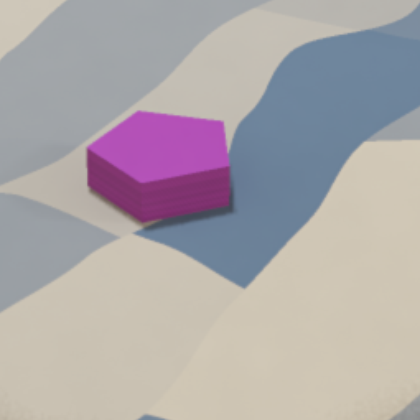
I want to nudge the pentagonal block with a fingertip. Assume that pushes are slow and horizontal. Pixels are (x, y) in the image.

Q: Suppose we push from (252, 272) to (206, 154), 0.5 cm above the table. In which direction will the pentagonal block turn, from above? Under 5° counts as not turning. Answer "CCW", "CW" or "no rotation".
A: CCW
